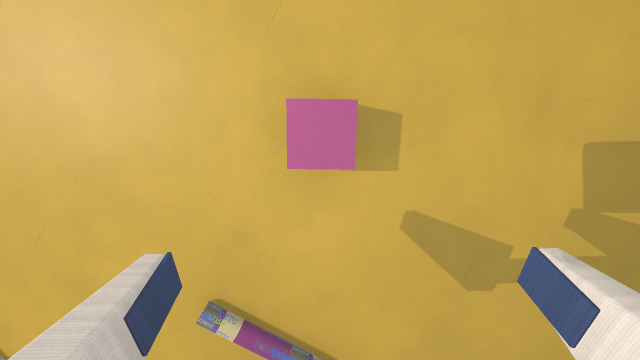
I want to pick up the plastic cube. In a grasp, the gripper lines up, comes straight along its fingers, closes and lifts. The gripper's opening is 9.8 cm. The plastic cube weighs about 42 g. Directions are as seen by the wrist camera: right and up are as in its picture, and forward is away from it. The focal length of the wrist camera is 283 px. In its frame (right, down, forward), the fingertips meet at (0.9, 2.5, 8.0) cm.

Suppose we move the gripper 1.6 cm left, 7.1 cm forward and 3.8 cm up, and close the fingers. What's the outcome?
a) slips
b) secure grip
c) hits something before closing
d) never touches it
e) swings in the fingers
b

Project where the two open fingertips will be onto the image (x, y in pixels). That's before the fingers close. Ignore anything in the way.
(214, 156) and (397, 154)
